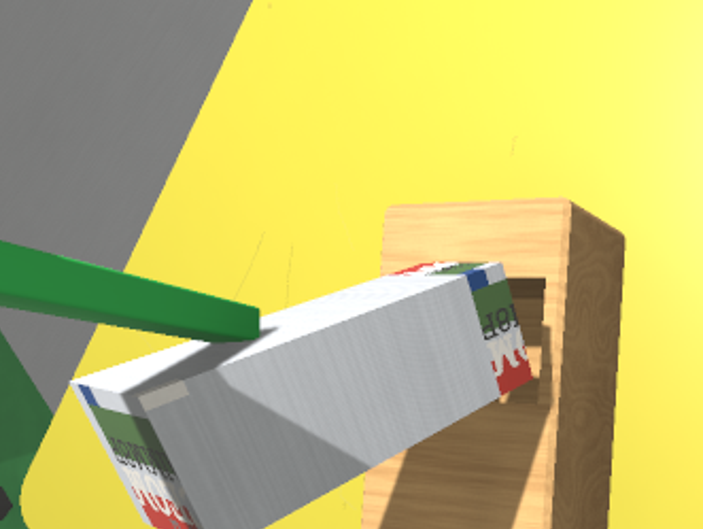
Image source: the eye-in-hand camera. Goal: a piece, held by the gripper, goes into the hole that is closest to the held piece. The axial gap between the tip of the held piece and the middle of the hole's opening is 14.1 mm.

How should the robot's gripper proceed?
Swing the piece's back end 29.9° toward the top of the picture and 11.2° toward the viewer, pivoting on its tip. Shift the piece 4.6 mm toward the bottom of the picture and 5.7 mm away from the viewer. Then guide it straight in.
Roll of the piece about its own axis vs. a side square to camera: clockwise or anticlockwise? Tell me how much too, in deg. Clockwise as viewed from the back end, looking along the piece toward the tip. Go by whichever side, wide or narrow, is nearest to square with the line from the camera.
clockwise, 16.9°
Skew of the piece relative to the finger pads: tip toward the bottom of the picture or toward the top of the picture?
up
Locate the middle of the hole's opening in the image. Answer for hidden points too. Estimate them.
[487, 339]
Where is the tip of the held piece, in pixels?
[477, 319]
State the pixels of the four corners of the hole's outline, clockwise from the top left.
[439, 278], [546, 277], [537, 404], [431, 398]
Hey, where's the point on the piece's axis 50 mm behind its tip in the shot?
[297, 398]
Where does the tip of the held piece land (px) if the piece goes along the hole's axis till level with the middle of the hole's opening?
[507, 327]
